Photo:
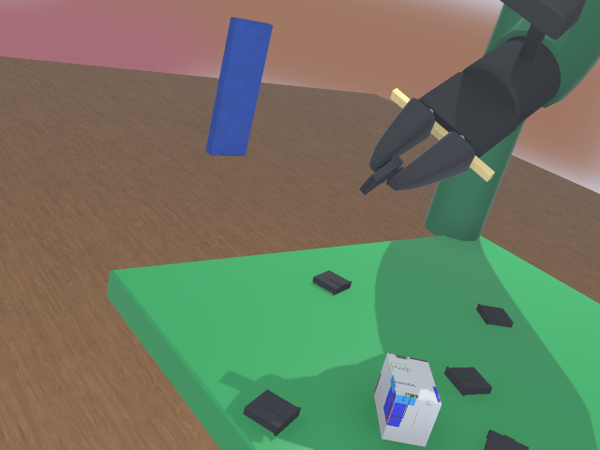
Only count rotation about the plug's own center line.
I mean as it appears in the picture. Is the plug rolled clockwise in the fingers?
Yes
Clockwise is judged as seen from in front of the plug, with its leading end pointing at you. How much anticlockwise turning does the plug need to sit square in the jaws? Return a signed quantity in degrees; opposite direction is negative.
+14.0
